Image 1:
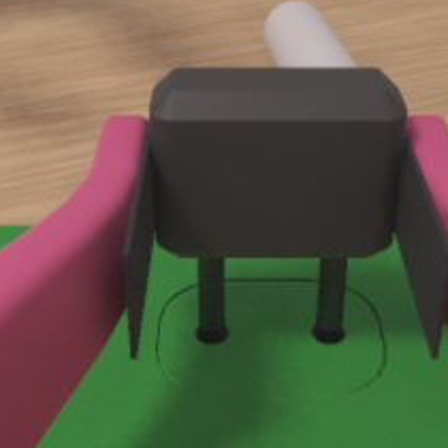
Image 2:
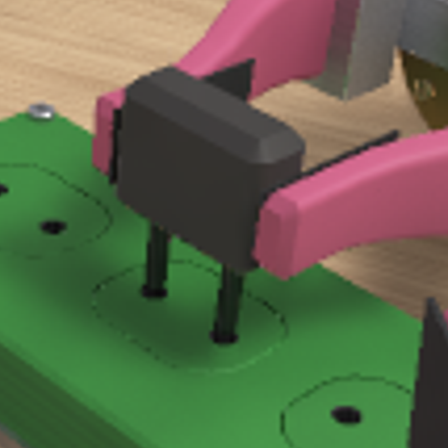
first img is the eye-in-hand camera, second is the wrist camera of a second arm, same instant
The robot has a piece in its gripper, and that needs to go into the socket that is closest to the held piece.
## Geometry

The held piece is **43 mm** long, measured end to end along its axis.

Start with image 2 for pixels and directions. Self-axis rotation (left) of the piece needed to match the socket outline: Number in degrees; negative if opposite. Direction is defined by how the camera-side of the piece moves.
0
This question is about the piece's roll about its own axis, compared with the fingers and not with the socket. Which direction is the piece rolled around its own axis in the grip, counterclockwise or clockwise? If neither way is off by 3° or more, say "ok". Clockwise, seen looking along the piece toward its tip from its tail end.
ok
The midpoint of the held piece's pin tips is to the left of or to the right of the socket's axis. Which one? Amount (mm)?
0 mm
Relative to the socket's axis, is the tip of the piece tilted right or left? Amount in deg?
0°
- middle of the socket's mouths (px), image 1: (270, 333)
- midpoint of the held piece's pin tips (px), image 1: (270, 324)
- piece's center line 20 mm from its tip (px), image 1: (273, 221)
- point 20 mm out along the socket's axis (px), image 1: (273, 230)
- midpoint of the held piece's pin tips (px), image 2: (189, 306)
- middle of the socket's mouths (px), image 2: (188, 313)
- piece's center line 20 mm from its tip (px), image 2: (200, 216)
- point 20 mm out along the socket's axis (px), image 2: (199, 224)
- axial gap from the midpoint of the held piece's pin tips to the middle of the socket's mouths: 2 mm
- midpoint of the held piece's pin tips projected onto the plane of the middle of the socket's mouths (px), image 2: (188, 313)
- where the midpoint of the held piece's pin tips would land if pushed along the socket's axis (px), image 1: (270, 333)
